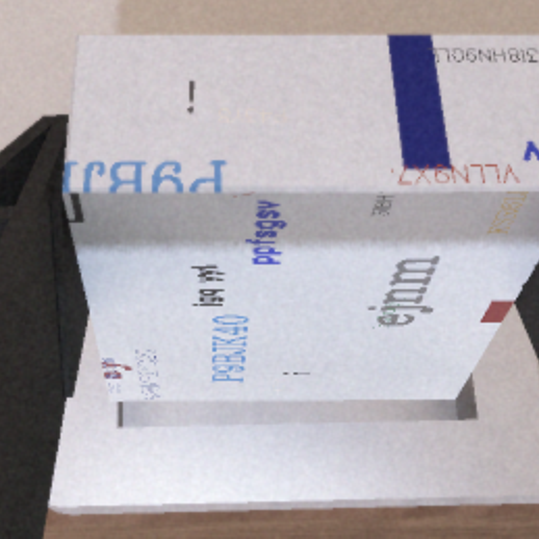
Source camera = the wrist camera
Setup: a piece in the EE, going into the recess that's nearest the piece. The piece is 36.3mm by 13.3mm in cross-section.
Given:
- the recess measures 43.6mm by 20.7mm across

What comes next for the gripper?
Tilt the piece's back end 7° down in the image, pivoting on its lower end. Move the piece 2.9 mm right and 4.1 mm up in the image. Then slide it straight in.
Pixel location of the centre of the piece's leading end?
[280, 338]
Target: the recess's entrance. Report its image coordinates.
[293, 335]
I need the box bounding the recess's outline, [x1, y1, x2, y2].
[117, 250, 478, 427]
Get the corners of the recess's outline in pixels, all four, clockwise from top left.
[120, 256], [455, 250], [478, 419], [117, 427]
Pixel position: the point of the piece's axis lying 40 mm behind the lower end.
[307, 166]
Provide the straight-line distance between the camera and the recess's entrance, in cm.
14.5 cm
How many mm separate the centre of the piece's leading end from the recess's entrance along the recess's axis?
Can't tell exactly when looking along the axis: about 8 to 23 mm. A side view would settle it.
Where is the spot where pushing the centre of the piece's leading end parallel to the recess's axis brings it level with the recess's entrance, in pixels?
[270, 369]
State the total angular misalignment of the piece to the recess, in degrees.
7°
